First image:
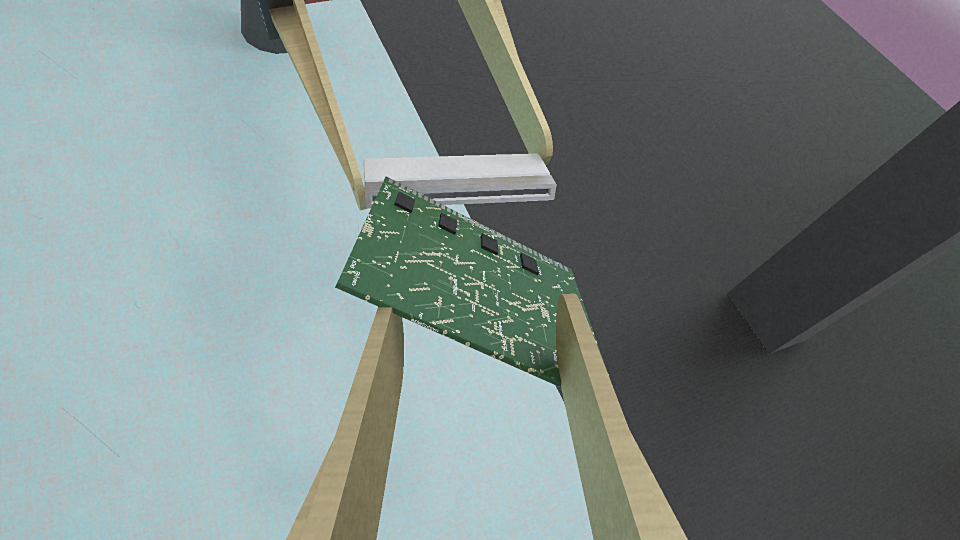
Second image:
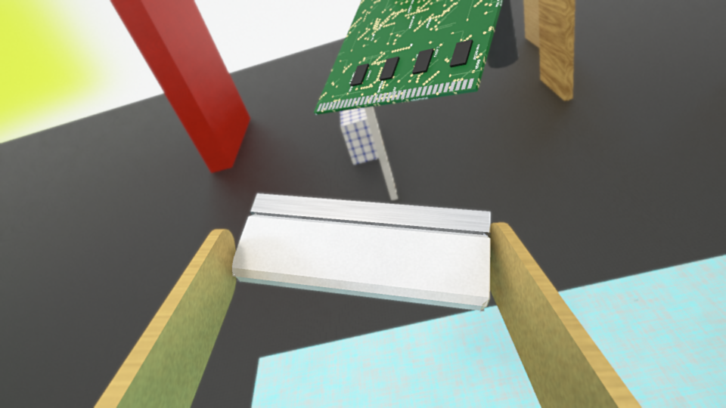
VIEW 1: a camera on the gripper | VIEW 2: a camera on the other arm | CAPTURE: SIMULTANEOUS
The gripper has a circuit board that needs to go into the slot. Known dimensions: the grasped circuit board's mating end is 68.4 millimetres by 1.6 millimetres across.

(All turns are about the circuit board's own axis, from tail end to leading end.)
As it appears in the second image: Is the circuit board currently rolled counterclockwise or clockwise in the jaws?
counterclockwise

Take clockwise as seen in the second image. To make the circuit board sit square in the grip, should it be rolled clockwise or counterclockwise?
clockwise

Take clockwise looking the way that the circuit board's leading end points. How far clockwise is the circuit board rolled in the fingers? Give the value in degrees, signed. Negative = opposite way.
+30

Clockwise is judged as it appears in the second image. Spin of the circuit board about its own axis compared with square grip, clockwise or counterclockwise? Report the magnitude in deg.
counterclockwise, 30°
